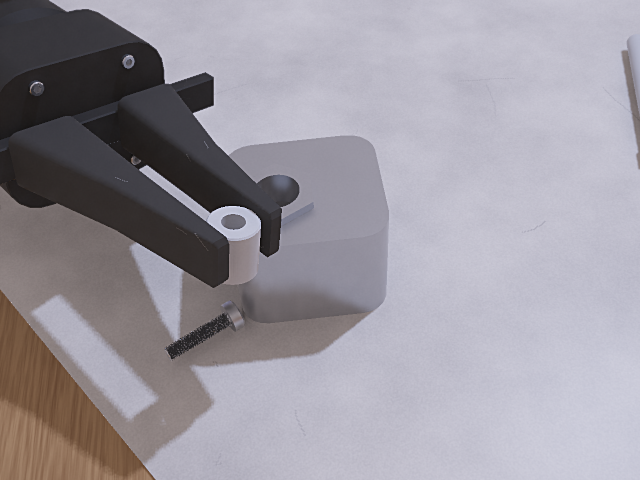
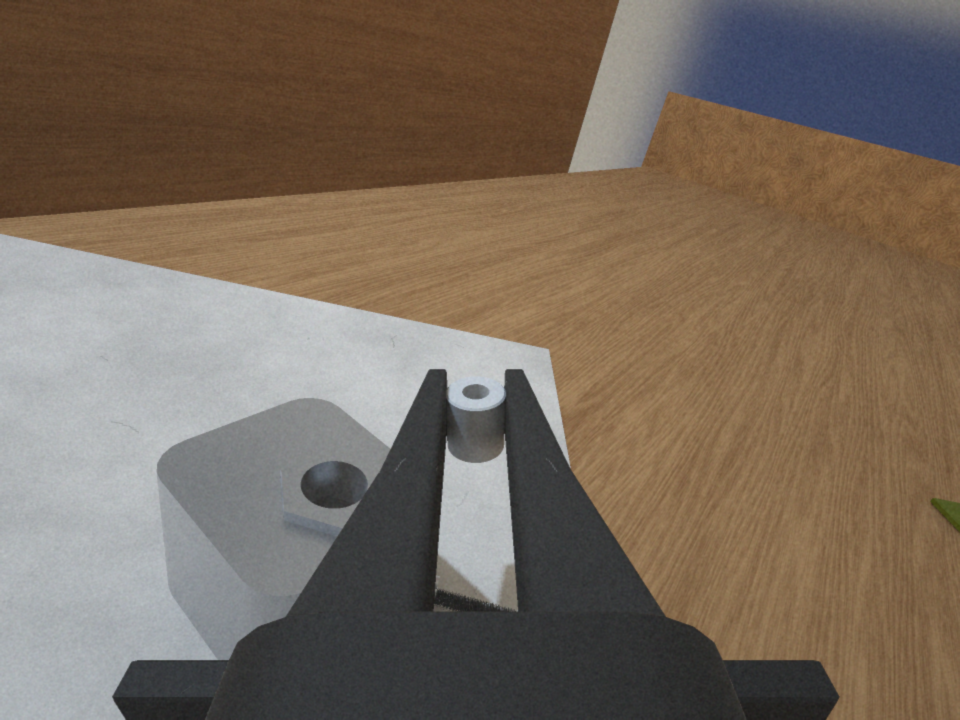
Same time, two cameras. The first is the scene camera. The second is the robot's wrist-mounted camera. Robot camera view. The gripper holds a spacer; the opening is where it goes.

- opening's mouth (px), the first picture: [276, 190]
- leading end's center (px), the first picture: [232, 266]
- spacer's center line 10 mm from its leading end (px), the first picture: [233, 242]
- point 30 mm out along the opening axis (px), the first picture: [266, 123]
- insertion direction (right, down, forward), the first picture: [0.06, 0.65, 0.75]
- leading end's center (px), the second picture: [475, 443]
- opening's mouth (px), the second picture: [334, 483]
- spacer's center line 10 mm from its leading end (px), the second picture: [475, 415]
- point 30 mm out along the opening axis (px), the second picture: [346, 386]
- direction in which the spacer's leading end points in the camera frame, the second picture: [0.00, 0.86, 0.51]
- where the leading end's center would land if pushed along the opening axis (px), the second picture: [471, 458]
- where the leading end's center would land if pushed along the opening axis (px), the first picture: [234, 277]

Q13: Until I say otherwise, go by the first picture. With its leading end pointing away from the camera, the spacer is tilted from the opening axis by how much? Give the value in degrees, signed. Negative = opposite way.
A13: -7

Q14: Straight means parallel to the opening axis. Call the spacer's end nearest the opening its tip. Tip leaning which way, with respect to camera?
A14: Toward the camera.

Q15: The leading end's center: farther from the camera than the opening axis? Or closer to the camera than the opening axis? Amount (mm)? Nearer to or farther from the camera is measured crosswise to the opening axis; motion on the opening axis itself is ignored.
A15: 34.9 mm closer

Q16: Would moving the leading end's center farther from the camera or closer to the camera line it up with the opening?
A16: farther

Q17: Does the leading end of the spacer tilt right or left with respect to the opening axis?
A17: left
